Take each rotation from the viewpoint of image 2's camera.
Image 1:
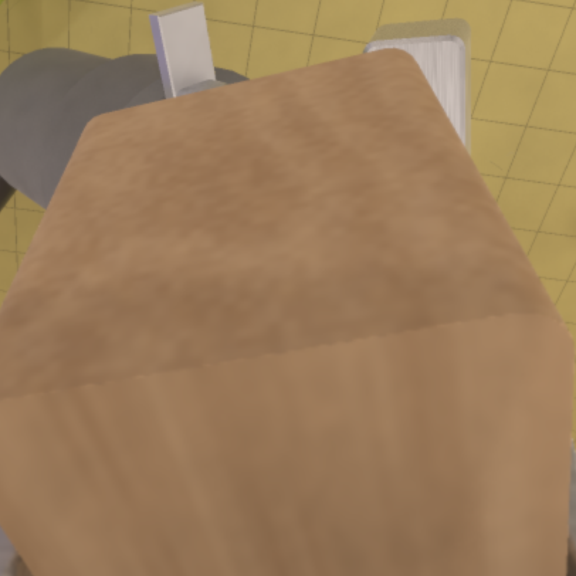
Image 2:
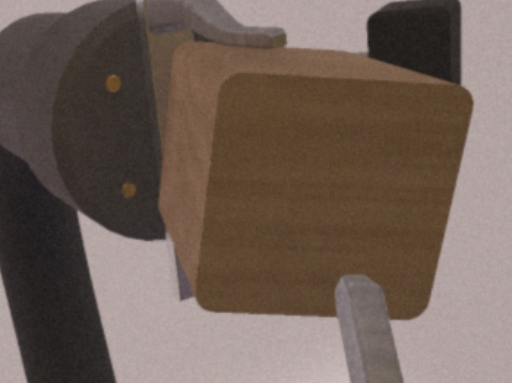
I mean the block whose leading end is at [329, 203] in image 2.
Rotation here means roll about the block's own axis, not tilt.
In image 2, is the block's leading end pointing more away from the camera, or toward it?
toward
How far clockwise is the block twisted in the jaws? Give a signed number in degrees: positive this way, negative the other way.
12
